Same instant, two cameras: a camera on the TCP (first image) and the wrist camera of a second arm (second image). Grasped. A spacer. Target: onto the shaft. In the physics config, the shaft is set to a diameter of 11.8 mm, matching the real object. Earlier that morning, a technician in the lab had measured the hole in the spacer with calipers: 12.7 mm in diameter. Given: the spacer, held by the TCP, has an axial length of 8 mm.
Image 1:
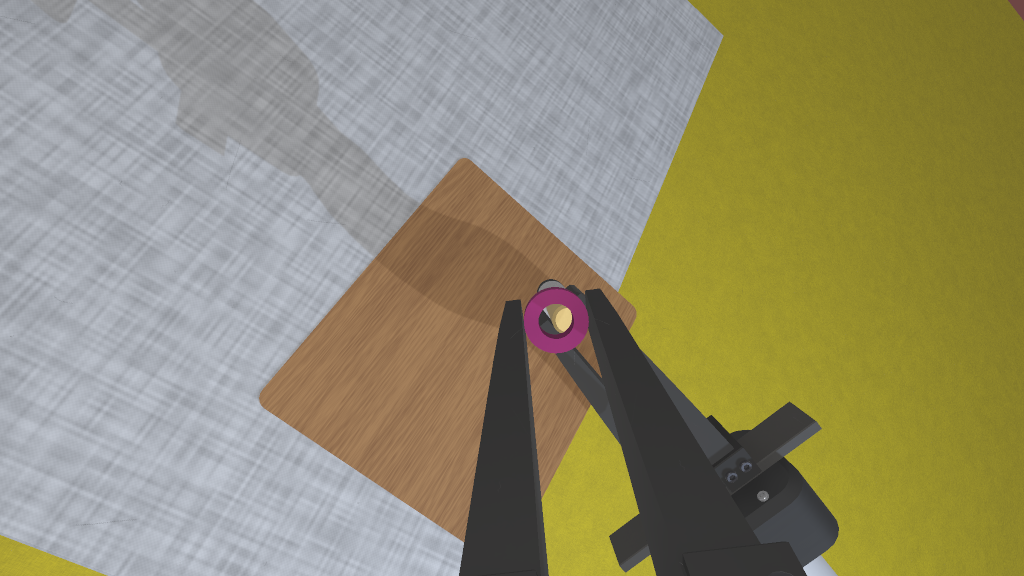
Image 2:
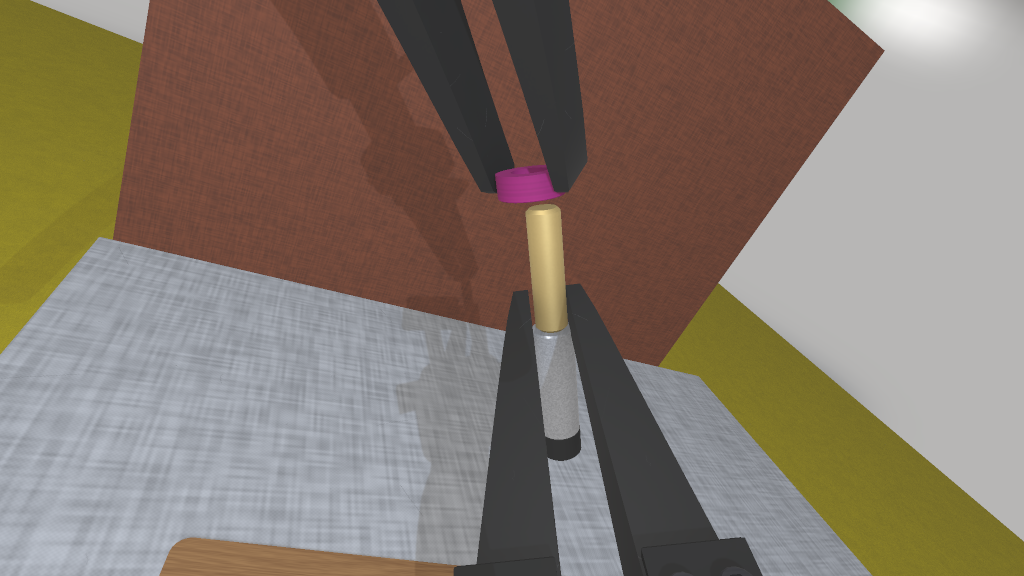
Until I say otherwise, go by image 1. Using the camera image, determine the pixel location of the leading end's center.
[554, 317]
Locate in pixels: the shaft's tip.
[567, 320]
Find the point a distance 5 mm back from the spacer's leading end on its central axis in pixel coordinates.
[555, 319]
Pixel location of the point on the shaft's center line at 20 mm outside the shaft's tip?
[573, 329]
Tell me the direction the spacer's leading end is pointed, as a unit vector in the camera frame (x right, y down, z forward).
[0.03, -0.10, 0.99]
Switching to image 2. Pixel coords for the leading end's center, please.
[532, 195]
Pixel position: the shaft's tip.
[542, 207]
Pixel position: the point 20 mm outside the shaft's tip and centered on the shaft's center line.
[537, 145]
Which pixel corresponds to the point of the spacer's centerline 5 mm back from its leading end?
[530, 180]
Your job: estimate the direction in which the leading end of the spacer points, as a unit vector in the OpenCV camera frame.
[0.12, 0.93, 0.35]
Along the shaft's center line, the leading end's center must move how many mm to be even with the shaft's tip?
3 mm
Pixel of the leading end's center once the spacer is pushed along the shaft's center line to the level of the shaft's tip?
[532, 205]
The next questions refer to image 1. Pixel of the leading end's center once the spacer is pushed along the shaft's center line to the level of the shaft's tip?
[554, 316]
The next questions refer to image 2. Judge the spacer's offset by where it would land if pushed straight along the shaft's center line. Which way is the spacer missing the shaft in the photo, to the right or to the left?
It's missing it to the left.
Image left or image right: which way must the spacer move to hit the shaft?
Image right
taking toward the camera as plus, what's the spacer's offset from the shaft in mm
-4 mm
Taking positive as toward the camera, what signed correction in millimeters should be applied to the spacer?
+4 mm
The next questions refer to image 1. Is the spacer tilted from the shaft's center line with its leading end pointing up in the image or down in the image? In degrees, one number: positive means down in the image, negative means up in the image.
0
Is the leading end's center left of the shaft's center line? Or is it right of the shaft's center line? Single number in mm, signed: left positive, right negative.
5
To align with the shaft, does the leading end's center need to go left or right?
right
